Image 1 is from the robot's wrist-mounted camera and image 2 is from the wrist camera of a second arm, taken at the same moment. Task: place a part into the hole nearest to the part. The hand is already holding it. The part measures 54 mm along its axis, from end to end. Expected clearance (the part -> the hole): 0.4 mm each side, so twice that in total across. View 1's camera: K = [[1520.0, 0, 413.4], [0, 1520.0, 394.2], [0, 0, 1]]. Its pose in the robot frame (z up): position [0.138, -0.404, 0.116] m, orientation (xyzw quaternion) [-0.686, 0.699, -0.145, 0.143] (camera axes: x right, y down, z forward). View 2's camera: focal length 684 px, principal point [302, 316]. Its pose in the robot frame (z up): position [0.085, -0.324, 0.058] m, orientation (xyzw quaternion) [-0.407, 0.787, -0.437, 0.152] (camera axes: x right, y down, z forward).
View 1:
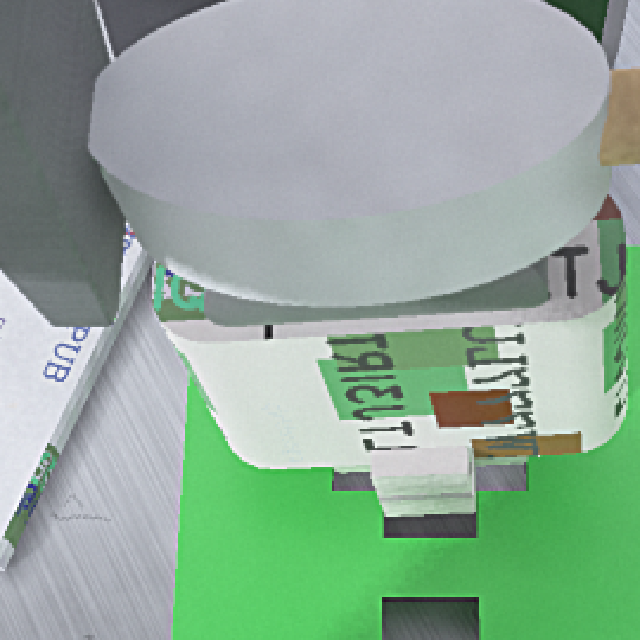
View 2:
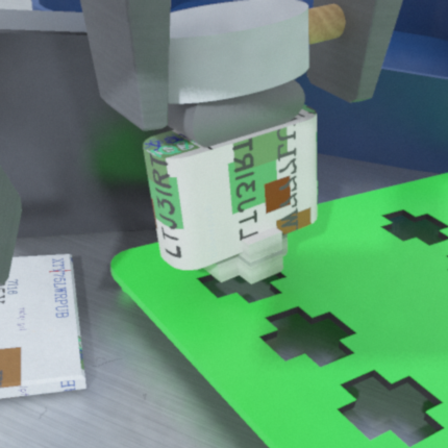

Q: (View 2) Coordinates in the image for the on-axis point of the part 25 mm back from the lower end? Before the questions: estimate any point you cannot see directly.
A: [236, 160]

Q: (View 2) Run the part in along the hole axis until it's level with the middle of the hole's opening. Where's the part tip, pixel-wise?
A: [242, 277]

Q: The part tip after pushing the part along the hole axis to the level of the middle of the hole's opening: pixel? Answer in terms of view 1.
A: [431, 446]

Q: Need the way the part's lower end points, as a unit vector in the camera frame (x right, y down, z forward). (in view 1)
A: [0.13, 0.45, 0.89]

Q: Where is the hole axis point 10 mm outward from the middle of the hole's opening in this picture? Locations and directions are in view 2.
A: [245, 240]

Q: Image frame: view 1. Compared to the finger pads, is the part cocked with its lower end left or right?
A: right

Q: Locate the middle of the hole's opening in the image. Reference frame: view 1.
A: [429, 446]

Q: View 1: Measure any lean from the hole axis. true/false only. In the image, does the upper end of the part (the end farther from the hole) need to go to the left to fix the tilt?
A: false

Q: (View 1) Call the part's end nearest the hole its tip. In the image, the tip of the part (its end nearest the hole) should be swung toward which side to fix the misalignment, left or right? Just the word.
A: left

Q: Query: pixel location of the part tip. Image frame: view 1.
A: [431, 429]

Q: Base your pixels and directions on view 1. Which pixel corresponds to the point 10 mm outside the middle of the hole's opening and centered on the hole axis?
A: [430, 408]

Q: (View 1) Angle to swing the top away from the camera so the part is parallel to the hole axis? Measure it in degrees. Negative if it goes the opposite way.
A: -3

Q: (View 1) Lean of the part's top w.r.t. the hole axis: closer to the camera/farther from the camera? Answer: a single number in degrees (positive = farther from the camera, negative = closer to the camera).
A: 3

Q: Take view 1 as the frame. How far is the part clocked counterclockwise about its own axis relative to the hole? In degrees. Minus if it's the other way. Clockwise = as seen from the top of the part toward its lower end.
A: 0

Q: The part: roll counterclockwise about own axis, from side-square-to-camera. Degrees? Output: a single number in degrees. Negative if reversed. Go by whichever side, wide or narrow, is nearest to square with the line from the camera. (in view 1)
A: -13

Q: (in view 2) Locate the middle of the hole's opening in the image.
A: [242, 277]

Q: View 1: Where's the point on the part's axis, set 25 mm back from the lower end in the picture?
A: [397, 303]

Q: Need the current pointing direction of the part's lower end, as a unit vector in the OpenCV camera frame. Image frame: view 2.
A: [0.02, 0.80, 0.60]

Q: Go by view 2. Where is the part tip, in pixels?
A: [244, 260]

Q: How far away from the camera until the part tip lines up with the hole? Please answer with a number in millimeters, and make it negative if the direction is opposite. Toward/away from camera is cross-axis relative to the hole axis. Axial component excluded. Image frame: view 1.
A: 0
